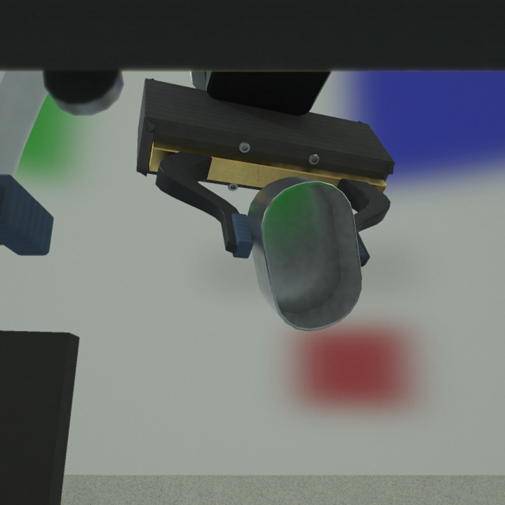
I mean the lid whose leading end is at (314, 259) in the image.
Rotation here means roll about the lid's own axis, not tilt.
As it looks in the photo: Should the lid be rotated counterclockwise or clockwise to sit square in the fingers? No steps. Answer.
clockwise
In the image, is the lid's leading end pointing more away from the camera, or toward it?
toward
